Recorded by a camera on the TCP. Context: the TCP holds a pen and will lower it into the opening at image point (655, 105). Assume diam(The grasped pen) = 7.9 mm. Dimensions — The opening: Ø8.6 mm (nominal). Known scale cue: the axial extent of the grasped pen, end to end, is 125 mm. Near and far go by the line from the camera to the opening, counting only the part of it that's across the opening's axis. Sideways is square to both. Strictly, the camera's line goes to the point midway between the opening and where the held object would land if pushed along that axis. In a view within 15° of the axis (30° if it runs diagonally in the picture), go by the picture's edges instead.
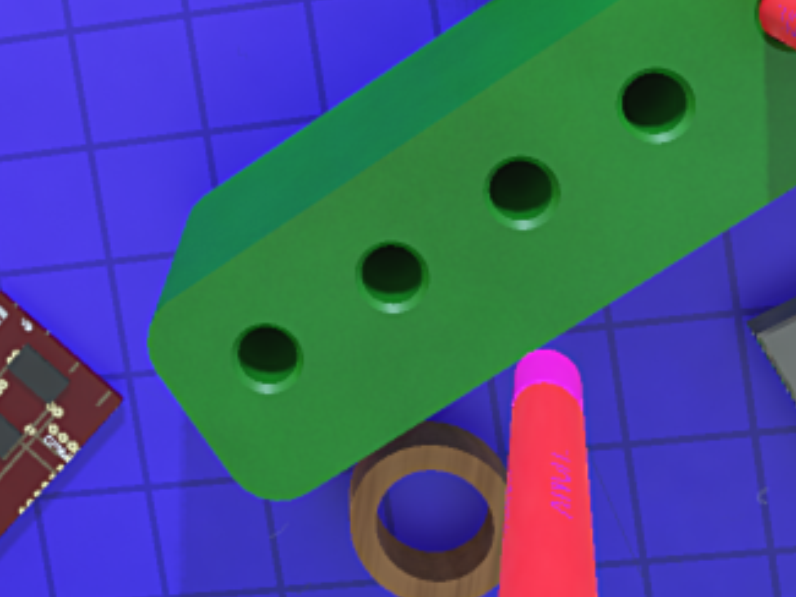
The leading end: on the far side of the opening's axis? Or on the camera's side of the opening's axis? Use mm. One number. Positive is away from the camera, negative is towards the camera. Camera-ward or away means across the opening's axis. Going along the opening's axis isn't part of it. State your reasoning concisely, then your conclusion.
Leading end at [547, 379], opening at [655, 105]
Gap along the axis ≈ 18.3 mm
Pushed straight in, it lands at [525, 317]
Its miss has a component of 129.2 px away from the camera
Scale that way ≈ 7.3 px/mm
Offset = 129.2 / 7.3 = 17.7 mm
Answer: 17.7
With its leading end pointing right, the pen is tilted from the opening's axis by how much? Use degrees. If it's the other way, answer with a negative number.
5
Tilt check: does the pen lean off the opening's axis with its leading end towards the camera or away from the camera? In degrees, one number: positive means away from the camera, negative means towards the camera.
10
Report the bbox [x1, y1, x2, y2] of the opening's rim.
[623, 74, 688, 136]
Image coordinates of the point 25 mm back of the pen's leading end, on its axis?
[547, 461]
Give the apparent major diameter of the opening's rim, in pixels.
66 px
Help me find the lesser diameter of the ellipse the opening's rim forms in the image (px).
62 px
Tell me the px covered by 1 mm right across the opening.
7.6
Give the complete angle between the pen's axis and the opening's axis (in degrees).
11°
